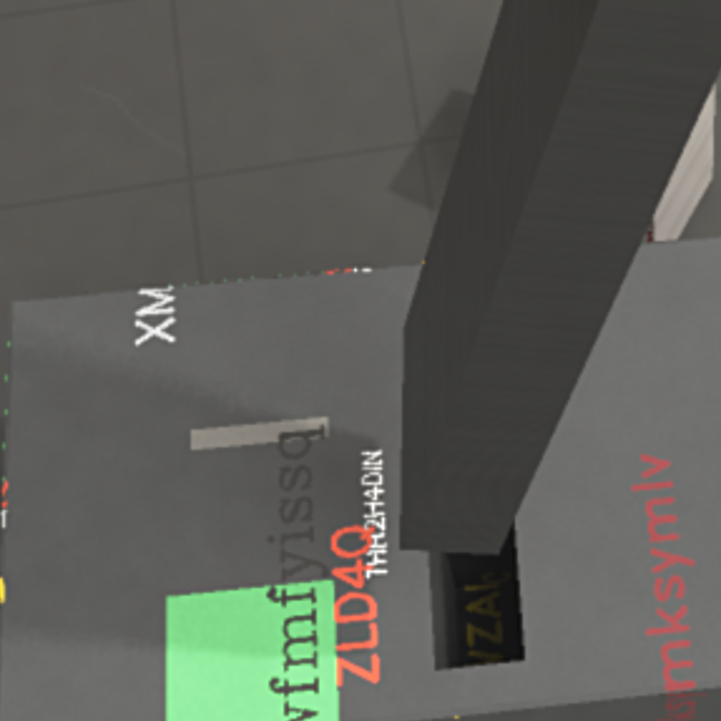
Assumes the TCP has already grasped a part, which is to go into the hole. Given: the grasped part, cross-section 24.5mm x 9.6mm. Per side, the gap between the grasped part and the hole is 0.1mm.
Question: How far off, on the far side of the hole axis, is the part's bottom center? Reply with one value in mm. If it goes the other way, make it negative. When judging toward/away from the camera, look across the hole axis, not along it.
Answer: 1.4
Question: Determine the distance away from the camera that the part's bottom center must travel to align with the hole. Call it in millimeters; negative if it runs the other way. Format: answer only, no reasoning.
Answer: -1.4
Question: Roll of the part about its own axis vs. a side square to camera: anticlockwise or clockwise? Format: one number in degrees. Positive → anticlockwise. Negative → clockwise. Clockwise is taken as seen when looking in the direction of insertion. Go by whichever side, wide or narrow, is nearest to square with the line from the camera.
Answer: 18
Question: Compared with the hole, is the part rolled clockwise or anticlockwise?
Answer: Clockwise
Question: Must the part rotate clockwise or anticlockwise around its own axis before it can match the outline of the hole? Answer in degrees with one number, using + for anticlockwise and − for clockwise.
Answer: 4
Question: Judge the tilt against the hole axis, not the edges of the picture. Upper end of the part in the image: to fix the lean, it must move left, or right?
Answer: left
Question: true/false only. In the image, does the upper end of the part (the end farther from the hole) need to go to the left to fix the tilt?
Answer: true
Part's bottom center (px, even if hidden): (448, 443)
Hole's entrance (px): (473, 559)
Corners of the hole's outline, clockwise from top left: (423, 462), (509, 454), (525, 660), (434, 670)
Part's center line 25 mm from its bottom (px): (491, 326)
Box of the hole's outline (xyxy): [423, 454, 525, 670]
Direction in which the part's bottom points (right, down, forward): [-0.29, 0.49, 0.82]
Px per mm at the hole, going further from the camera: 8.4
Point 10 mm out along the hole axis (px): (465, 526)
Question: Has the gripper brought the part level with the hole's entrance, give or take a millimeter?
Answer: No
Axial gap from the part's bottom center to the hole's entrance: 28.9 mm
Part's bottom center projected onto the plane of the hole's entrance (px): (471, 547)
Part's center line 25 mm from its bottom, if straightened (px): (422, 332)
